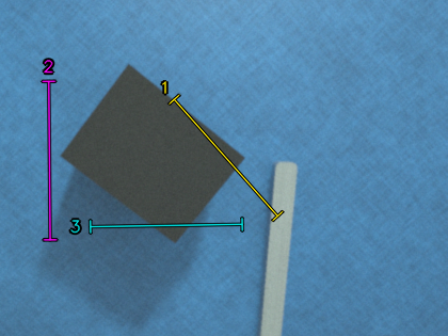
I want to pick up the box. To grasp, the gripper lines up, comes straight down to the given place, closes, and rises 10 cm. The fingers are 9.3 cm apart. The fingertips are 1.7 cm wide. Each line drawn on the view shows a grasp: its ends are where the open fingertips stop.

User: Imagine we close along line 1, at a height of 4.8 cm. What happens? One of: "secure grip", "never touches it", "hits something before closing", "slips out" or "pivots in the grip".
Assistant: hits something before closing
